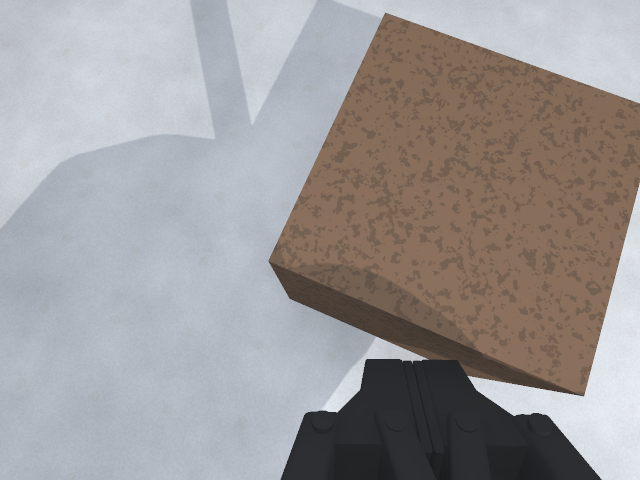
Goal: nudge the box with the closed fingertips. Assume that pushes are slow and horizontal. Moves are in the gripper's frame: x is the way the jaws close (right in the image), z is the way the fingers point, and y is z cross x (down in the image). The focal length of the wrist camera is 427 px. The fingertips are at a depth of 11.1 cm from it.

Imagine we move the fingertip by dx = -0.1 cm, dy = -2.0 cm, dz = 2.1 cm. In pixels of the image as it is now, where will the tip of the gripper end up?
(399, 270)

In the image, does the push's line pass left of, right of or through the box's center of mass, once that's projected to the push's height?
Left of it

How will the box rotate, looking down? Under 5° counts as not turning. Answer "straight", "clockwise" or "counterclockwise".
clockwise

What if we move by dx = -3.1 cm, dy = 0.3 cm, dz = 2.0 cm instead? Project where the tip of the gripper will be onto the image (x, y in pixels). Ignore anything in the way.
(293, 335)

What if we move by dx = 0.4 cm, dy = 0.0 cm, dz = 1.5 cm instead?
(412, 339)

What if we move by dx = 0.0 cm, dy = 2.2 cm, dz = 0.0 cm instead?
(399, 434)
